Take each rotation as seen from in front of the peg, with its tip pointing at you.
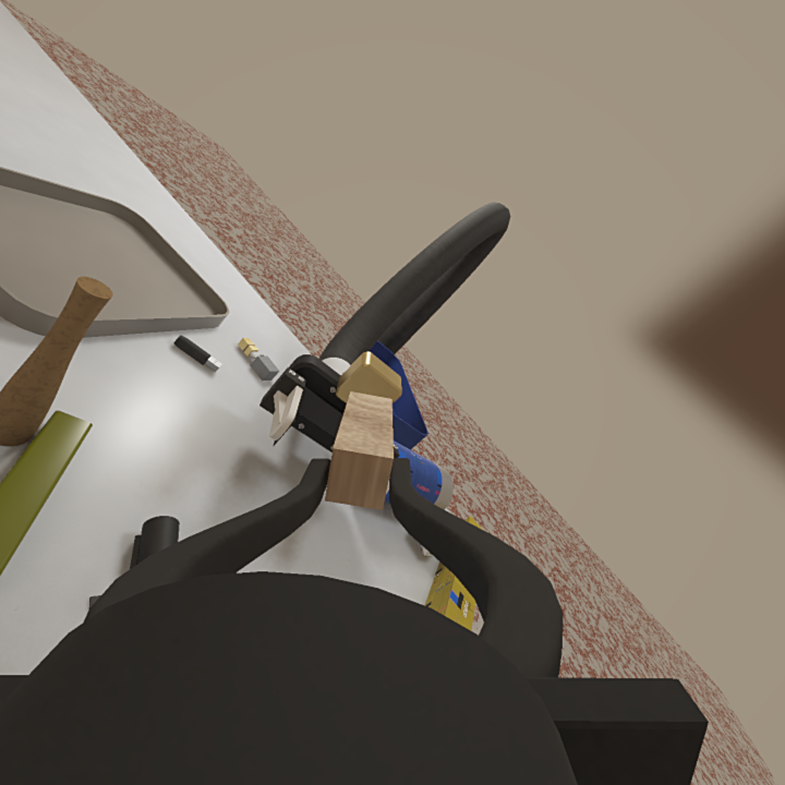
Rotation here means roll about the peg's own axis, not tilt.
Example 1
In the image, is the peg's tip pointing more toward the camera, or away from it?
away

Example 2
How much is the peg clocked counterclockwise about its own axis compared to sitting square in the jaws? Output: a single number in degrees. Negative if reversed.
12
